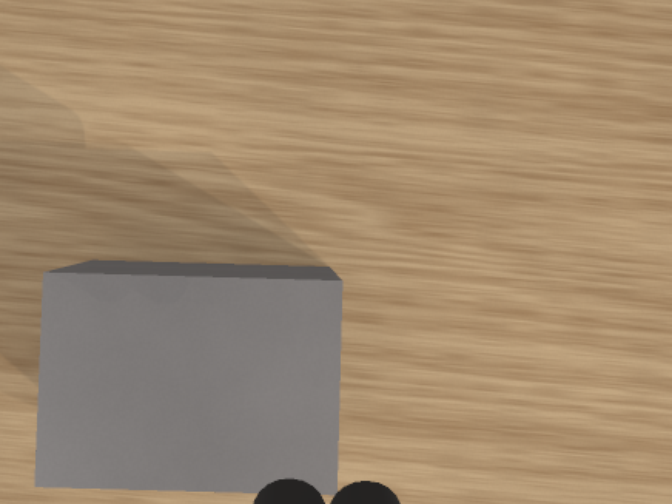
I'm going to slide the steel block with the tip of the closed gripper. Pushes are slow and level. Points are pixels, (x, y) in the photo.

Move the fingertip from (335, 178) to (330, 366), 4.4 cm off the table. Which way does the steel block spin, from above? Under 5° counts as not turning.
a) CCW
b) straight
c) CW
c
